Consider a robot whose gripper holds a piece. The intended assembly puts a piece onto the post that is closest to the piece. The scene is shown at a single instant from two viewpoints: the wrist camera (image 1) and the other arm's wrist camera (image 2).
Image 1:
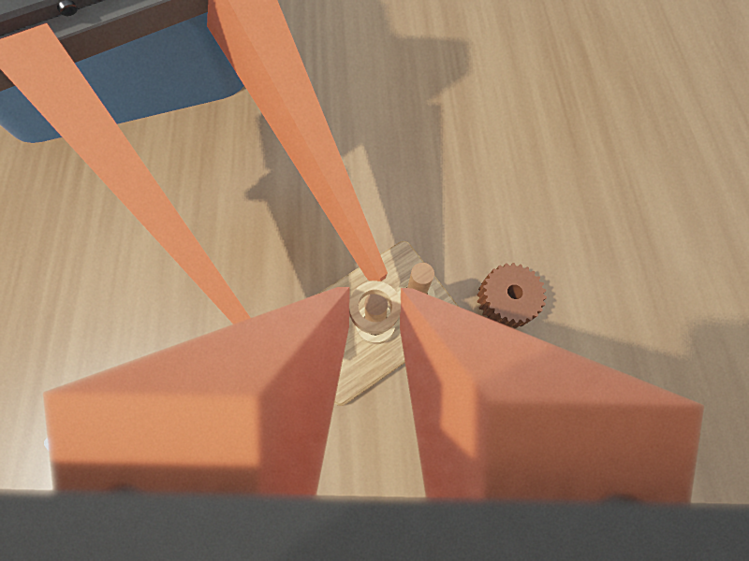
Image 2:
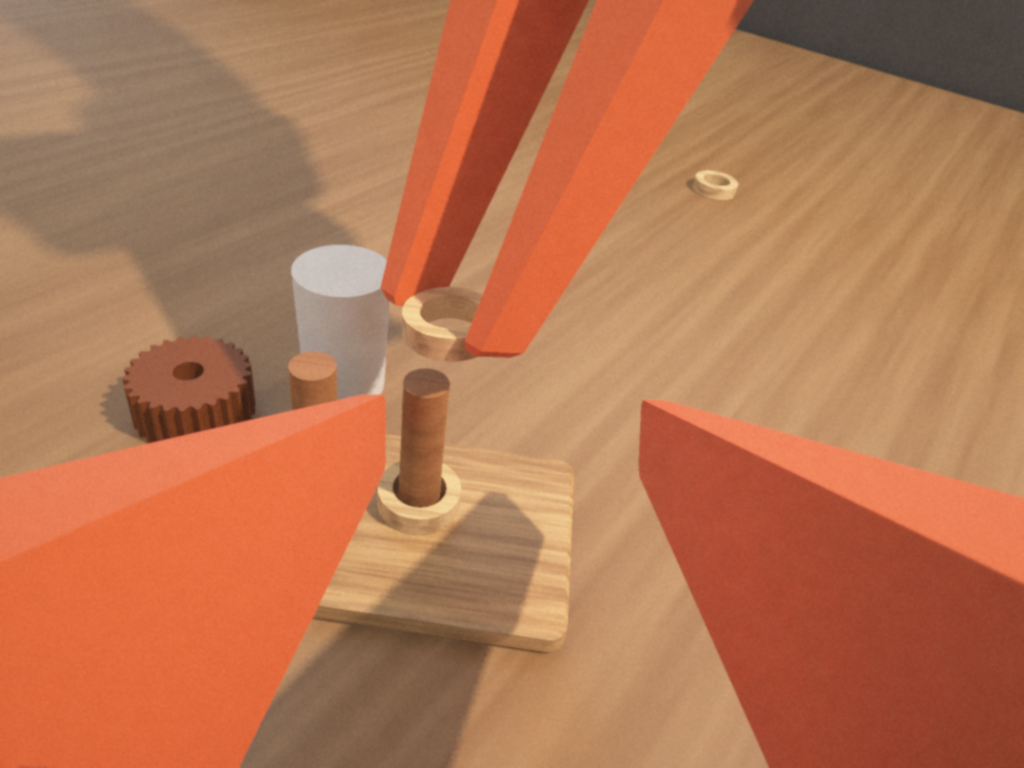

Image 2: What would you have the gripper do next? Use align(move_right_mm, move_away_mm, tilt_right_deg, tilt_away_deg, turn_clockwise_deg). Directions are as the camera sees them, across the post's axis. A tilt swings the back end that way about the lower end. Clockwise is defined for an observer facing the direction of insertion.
align(-3.9, -3.3, 3, -3, 0)
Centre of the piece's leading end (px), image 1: (374, 309)
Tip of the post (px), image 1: (376, 303)
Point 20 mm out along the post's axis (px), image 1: (376, 287)
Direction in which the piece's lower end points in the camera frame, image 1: [-0.07, 0.34, 0.94]
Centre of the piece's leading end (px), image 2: (450, 335)
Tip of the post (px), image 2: (426, 382)
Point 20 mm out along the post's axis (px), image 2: (432, 297)
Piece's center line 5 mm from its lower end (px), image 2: (451, 312)
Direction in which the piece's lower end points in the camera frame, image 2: [-0.07, 0.80, 0.60]
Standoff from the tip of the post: 10 mm
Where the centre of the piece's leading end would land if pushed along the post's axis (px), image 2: (447, 373)
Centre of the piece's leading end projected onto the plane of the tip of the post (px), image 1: (374, 316)
